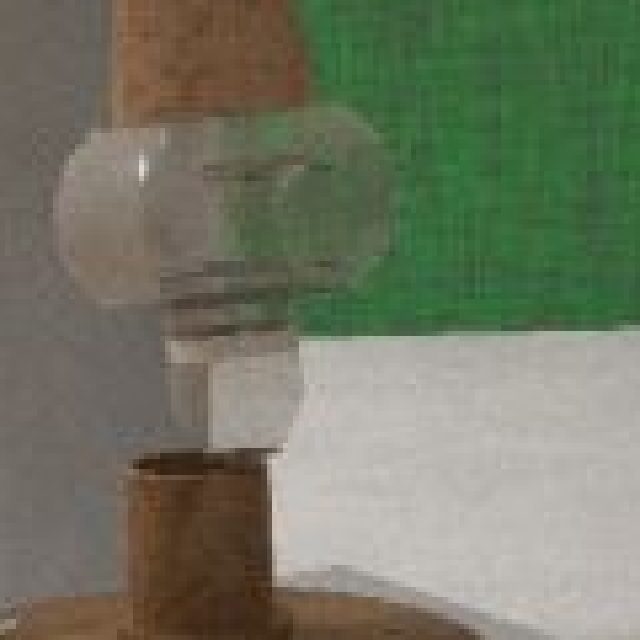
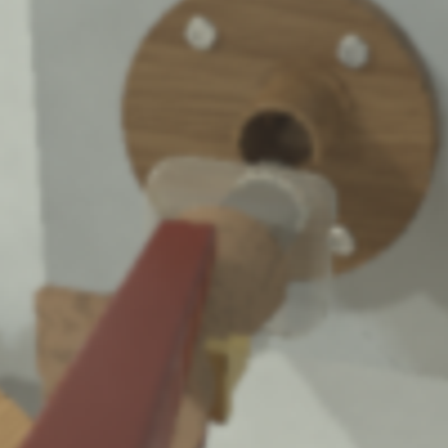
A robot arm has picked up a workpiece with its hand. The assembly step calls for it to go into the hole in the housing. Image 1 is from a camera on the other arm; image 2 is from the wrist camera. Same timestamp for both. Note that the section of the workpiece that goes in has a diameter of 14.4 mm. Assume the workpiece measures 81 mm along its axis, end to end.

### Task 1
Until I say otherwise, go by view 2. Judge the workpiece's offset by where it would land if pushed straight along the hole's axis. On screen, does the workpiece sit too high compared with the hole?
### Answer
No
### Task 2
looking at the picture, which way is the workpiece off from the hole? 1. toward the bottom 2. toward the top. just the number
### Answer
1
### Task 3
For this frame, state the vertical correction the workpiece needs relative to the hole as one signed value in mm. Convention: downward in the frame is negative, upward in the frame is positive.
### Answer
+8 mm
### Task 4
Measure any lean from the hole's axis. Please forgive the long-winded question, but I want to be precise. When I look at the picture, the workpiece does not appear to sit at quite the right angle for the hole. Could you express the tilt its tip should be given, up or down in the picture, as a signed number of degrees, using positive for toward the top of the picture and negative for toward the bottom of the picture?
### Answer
+2.8°
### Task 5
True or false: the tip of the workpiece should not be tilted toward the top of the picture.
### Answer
False
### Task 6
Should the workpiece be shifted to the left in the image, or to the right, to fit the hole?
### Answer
It should be shifted to the left.
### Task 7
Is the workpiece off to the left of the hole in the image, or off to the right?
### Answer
It's off to the right.
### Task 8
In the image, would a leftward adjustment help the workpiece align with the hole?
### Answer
Yes
